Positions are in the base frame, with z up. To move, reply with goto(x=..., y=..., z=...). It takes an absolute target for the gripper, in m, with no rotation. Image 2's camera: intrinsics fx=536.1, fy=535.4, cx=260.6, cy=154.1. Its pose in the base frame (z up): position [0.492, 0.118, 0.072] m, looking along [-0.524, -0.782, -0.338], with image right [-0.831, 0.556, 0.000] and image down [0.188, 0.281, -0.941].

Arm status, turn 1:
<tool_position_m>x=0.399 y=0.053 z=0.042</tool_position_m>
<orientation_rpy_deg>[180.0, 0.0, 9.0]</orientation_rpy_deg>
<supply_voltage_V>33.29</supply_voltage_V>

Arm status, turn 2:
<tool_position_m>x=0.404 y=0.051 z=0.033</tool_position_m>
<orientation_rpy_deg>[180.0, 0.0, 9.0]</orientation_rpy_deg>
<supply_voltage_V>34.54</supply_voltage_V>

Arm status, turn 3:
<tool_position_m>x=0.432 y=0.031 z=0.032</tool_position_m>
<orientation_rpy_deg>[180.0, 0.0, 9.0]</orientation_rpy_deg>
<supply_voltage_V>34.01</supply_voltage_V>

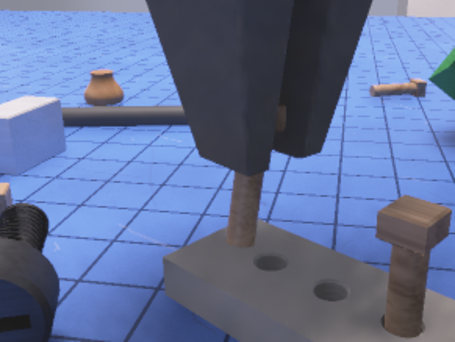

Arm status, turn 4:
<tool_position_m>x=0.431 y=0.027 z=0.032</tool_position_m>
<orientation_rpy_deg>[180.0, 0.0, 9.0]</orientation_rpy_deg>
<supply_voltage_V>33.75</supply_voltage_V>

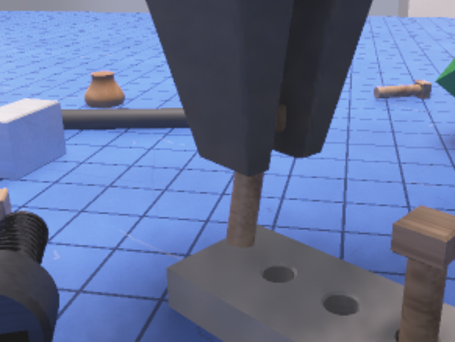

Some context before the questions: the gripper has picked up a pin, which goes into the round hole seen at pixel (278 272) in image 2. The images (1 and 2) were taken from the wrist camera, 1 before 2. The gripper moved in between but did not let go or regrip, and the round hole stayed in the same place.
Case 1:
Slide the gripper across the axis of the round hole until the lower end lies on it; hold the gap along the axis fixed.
goto(x=0.428, y=0.038, z=0.032)
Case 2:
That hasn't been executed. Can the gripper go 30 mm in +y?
goto(x=0.431, y=0.057, z=0.032)
